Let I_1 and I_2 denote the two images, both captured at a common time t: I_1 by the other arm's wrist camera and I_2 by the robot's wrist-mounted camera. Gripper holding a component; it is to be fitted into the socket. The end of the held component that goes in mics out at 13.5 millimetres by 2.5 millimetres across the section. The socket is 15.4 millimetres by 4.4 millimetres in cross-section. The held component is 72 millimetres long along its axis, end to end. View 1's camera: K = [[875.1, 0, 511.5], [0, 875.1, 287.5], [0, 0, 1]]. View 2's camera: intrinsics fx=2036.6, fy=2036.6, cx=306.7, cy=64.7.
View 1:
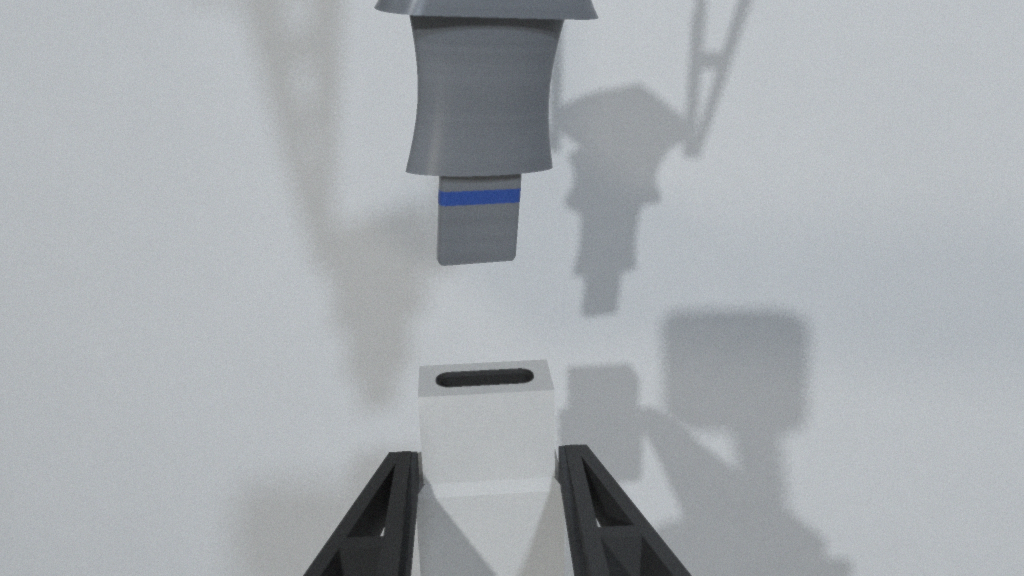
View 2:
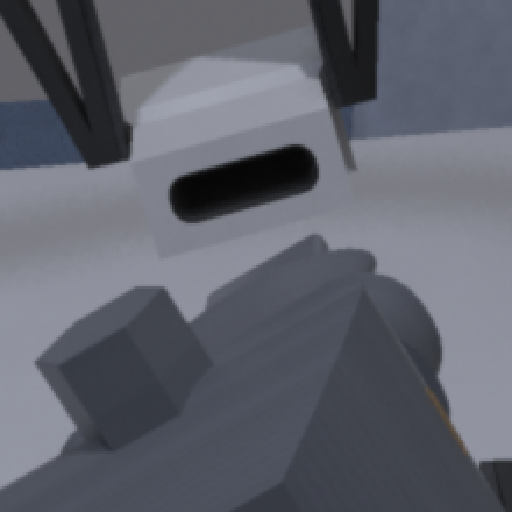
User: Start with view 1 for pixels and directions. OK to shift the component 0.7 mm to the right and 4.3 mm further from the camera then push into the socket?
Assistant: Not yet. That move goes the wrong way. Swing the component's tail end 5° to the left, pivoting on its tip. Turn it 16° clockwise, as seen from its tail end. Move the component 0.7 mm to the right and 4.3 mm nearer to the camera. Then slide it straight in.
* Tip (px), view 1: (476, 260)
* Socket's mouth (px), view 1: (484, 377)
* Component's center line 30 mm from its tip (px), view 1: (486, 77)
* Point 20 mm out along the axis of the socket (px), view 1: (481, 266)
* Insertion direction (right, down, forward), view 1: [0.02, 0.93, 0.37]
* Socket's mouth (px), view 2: (243, 184)
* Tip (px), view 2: (268, 273)
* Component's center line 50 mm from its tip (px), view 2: (240, 464)
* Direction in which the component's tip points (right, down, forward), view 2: [0.02, -0.19, 0.98]
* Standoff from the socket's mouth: 19.5 mm
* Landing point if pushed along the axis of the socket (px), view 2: (259, 218)
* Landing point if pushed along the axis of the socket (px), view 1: (480, 366)
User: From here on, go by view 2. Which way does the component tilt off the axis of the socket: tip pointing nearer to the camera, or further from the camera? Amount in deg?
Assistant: Further, 1°
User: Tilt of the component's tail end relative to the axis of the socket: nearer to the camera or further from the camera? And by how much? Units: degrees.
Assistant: Nearer, 1°
